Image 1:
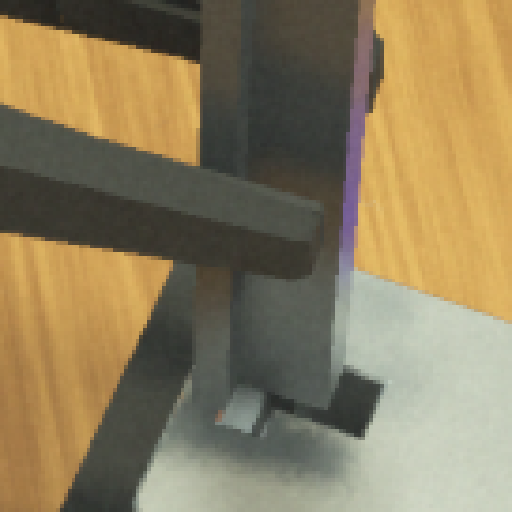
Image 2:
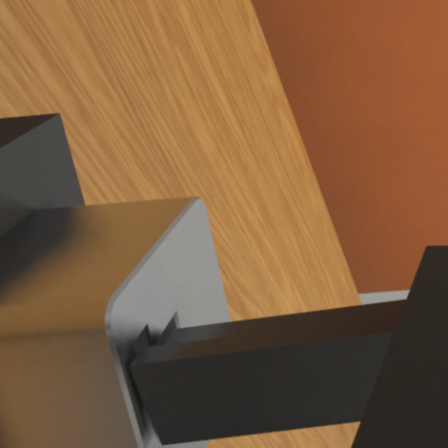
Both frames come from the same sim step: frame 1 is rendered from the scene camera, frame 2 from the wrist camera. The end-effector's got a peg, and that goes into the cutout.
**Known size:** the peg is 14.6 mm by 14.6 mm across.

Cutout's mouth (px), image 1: (308, 386)
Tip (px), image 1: (274, 372)
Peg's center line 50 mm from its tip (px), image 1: (288, 118)
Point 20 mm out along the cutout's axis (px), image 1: (312, 300)
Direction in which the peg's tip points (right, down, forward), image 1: [-0.02, 0.49, 0.87]
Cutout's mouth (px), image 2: (164, 359)
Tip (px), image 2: (158, 375)
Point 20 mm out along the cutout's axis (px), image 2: (291, 350)
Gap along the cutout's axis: 0.5 mm
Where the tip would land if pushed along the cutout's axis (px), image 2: (155, 375)
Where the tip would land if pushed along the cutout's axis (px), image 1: (274, 374)

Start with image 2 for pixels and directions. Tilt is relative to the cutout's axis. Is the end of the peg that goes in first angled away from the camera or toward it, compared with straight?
away

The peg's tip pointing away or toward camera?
away

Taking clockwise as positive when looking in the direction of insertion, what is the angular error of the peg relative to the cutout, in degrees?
-3°

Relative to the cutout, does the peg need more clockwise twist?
Yes.

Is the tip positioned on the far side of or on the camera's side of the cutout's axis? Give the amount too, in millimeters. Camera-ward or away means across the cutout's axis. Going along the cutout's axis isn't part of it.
Camera's side, 3.5 mm

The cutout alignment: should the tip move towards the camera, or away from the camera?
Away

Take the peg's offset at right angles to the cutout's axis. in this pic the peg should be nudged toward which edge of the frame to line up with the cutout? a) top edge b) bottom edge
a

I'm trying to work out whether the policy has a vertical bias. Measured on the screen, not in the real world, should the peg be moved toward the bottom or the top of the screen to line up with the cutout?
Top

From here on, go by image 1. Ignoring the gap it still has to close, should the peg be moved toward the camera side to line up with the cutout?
Yes

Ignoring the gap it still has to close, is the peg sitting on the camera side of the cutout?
No
